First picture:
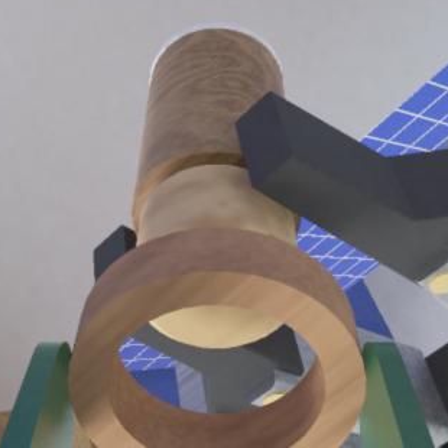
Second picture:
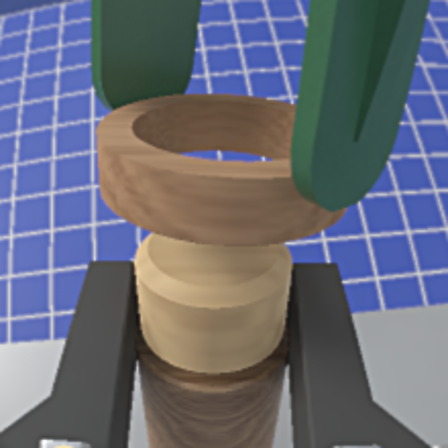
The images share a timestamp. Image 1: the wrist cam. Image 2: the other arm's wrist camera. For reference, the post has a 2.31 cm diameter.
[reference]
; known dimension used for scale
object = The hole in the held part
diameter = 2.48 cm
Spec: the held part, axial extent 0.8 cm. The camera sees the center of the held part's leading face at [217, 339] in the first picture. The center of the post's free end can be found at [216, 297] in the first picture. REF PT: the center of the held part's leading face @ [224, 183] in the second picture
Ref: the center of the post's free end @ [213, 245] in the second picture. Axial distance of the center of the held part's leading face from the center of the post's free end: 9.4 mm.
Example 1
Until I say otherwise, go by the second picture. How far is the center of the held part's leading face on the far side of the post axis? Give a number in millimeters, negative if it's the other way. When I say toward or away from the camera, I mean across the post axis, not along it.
1

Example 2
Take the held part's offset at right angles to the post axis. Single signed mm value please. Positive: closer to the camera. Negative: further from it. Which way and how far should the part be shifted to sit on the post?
1

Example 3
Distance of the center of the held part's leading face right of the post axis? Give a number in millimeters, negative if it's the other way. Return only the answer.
1

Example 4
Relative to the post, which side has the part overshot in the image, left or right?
Right

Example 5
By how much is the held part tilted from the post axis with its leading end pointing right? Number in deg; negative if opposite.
-2

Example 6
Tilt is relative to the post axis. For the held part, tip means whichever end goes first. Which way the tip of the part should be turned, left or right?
It should be turned to the right.

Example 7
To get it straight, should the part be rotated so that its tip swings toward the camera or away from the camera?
Away from the camera

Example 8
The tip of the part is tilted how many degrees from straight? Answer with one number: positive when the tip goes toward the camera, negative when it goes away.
+3°
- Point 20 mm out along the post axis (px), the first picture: [216, 423]
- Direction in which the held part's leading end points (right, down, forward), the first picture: [0.01, -0.44, 0.90]
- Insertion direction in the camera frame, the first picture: [0.00, -0.50, 0.87]
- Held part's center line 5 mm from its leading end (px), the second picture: [226, 149]
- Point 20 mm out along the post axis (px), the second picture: [214, 113]
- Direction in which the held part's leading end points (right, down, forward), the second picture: [-0.02, 0.80, 0.60]
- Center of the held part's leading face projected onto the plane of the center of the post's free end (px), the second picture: [223, 240]
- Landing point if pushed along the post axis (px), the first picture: [217, 286]
